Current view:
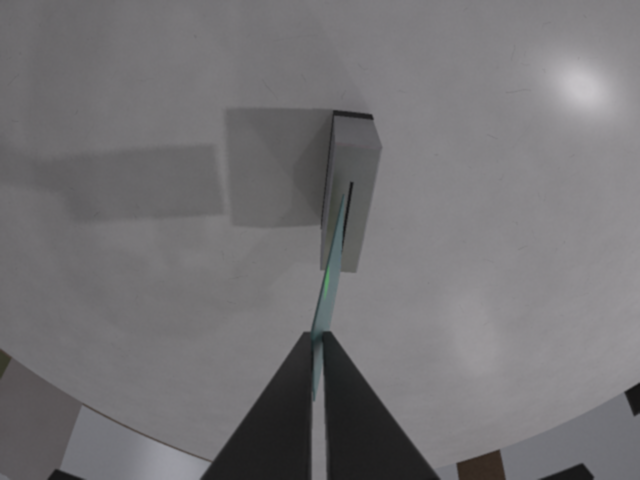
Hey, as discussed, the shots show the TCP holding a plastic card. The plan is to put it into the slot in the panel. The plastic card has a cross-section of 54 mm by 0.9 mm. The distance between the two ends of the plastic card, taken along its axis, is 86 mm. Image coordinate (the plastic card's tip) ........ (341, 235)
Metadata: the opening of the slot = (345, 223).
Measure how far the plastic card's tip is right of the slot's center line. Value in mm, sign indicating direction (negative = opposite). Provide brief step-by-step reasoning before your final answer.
Leading end at (341, 235), slot at (345, 223)
Gap along the axis ≈ 10.5 mm
Pushed straight in, it lands at (341, 224)
Its miss has a component of 4.2 px left
Scale that way ≈ 1.73 px/mm
Offset = 4.2 / 1.73 = 2.4 mm
Answer: -2.4
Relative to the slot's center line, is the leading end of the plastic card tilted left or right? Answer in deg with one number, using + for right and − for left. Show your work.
Leading end at (341, 235)
50 mm back along its center line: (327, 303)
If it were straight, that would be at (344, 305)
The difference has a component of 16.1 px left
At about 2.24 px/mm, that's 16.1 / 2.24 = 7.2 mm
Its tail end leans asin(7.2 / 50) = 8° that way, so its leading end points right
Answer: 8
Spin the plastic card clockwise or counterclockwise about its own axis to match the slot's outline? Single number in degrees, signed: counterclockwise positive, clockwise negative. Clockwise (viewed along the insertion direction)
-5
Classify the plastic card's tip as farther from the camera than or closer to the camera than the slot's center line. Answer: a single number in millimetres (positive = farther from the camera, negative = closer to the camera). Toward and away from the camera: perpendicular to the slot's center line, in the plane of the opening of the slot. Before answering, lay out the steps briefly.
Leading end at (341, 235), slot at (345, 223)
Gap along the axis ≈ 10.5 mm
Pushed straight in, it lands at (341, 224)
Its miss has a component of 1.2 px farther from the camera
Scale that way ≈ 1.39 px/mm
Offset = 1.2 / 1.39 = 0.9 mm
Answer: 0.9
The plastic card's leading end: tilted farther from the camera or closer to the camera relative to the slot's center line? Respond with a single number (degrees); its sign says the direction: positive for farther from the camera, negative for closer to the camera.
1
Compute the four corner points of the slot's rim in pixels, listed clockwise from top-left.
(350, 182), (353, 182), (341, 258), (338, 257)
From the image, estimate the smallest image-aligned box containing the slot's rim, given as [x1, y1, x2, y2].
[338, 182, 353, 258]
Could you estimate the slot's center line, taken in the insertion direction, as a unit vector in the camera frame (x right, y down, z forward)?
[0.03, -0.63, 0.78]
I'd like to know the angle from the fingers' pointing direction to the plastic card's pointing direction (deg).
30
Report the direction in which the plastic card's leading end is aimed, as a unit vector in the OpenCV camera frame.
[0.17, -0.61, 0.77]
